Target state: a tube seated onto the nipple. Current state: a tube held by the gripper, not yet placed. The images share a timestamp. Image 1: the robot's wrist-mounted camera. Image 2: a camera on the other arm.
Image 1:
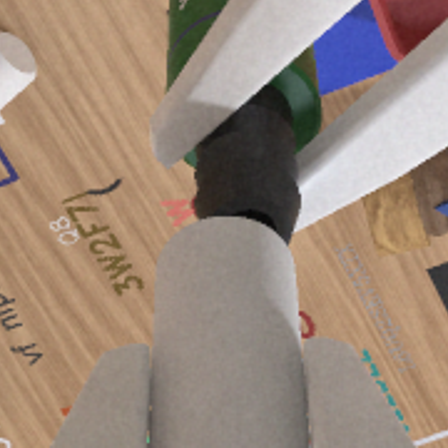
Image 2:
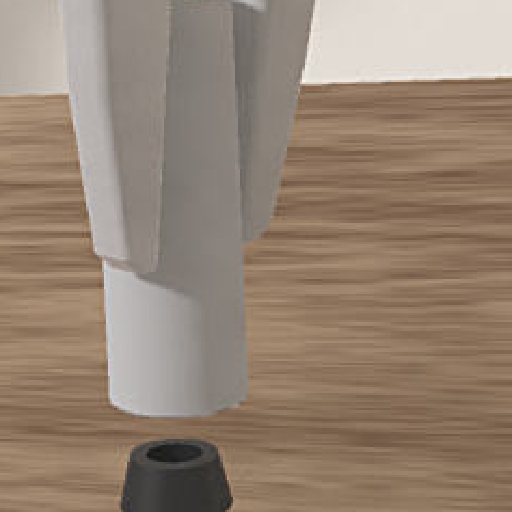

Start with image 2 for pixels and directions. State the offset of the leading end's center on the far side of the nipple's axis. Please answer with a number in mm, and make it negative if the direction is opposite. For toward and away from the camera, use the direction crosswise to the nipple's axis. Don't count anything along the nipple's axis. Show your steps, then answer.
Image 2: leading end at (179, 396), nipple at (174, 453)
Image 1: leading end at (225, 271), nipple at (249, 232)
Let g be the gap along the axis, d the offset away from image 2's camera, and s the offset to the right in image 2
s ≈ 0.8 mm
In image 2 it looks 5.2 mm out along the axis: 0.94 g + 0.34 d = 5.2
In image 1 it looks -2.5 mm across the axis (right is positive): -0.79 d - 0.62 s = -2.5
Solving: g = 4.6 mm, d = 2.5 mm
Answer: +2.5

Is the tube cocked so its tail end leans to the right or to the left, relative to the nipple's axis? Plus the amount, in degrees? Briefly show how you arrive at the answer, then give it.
Leading end at (179, 396)
20 mm back along its center line: (169, 192)
If it were straight, that would be at (169, 192)
The difference has a component of 0.0 px to the left
At about 10.5 px/mm, that's 0.0 / 10.5 = 0.0 mm
Its tail end leans asin(0.0 / 20) = 0° that way
Answer: 0°

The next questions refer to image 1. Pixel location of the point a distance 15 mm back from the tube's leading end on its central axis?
(227, 381)

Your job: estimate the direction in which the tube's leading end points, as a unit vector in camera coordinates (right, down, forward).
[-0.04, -0.39, 0.92]

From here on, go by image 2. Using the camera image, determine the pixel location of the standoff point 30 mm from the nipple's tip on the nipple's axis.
(159, 139)

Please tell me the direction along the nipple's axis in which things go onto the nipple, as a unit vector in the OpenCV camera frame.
[0.05, 0.99, 0.09]

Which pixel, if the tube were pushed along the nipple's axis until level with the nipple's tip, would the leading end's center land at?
(181, 443)

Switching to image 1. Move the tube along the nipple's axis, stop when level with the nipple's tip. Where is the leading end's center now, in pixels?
(224, 242)
